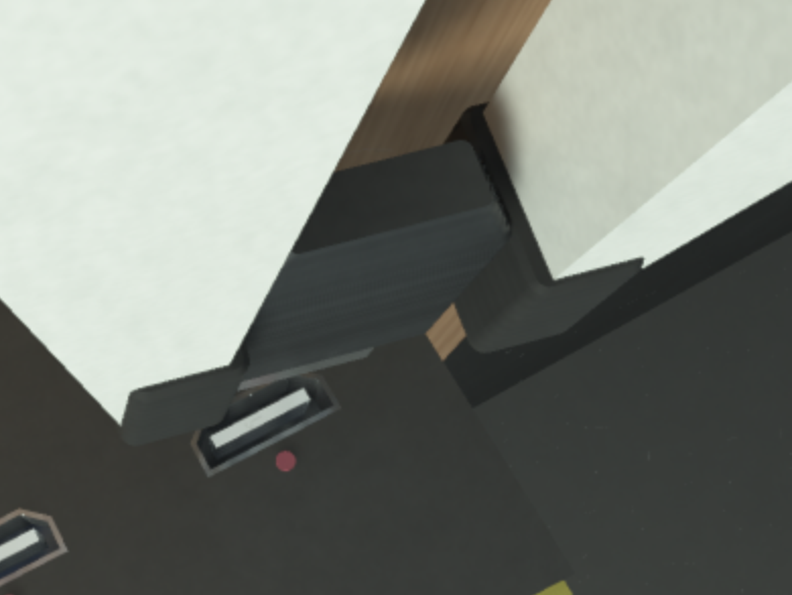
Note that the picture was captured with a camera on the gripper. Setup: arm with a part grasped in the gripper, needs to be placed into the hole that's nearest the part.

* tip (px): (288, 354)
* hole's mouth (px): (260, 416)
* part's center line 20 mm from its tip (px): (330, 282)
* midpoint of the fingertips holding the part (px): (320, 302)
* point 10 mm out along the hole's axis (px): (263, 397)
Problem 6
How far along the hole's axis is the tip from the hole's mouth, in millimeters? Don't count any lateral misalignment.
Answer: Hard to tell from nearly end-on: roughly 2 to 17 mm. A side view would settle it.
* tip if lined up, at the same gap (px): (264, 387)
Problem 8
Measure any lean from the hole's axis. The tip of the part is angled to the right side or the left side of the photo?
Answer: It is angled to the left side.
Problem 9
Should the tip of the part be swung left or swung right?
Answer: It should be swung right.
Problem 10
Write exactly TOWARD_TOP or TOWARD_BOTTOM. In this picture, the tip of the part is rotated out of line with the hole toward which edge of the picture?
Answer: TOWARD_BOTTOM
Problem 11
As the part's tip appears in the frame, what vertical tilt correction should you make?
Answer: Tip tilted up
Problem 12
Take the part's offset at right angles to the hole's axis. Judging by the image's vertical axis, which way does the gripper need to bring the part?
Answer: Down
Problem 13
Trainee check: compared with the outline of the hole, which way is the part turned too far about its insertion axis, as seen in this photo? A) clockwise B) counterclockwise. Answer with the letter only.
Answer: A
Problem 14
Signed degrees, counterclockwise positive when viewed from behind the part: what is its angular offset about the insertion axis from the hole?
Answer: -11
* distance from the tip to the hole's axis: 4.0 mm
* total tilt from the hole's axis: 8°
